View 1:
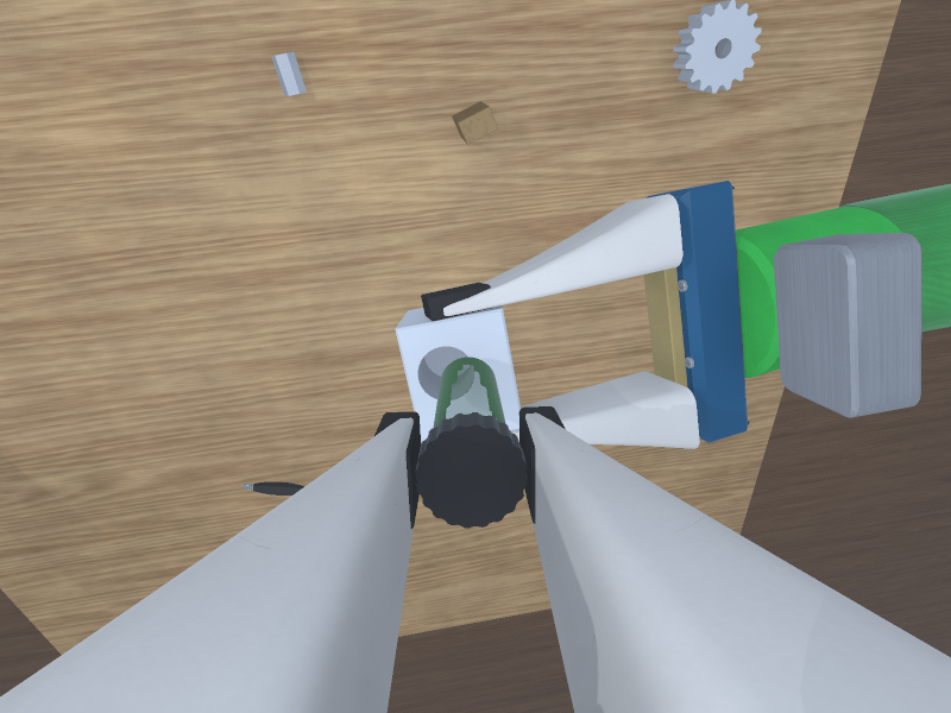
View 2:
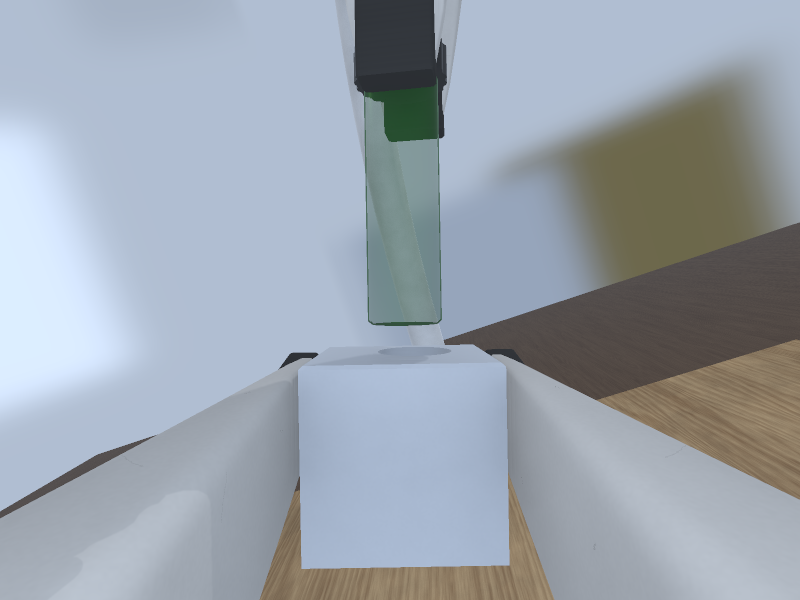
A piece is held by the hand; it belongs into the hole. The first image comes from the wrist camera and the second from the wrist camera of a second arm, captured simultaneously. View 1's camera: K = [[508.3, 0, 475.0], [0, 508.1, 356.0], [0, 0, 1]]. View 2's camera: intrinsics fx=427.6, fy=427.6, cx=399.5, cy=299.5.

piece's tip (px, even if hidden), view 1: (468, 383)
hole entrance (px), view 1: (446, 374)
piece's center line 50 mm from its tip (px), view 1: (470, 434)
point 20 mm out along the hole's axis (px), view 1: (444, 389)
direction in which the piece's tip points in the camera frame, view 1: [-0.02, -0.24, 0.97]
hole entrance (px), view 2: (414, 351)
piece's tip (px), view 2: (404, 323)
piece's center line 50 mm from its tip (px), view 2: (401, 146)
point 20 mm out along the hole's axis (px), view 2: (413, 284)
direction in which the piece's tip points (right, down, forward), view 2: [0.02, 1.00, 0.00]
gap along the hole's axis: 8.8 mm
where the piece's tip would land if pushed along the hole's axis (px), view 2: (405, 354)
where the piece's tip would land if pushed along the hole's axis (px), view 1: (467, 376)

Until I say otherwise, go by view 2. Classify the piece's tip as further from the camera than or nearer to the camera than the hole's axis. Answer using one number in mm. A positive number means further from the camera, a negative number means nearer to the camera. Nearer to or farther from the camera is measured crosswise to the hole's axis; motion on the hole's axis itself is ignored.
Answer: -8.2

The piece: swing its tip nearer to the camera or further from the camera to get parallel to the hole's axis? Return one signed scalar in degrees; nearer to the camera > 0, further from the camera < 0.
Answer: 0
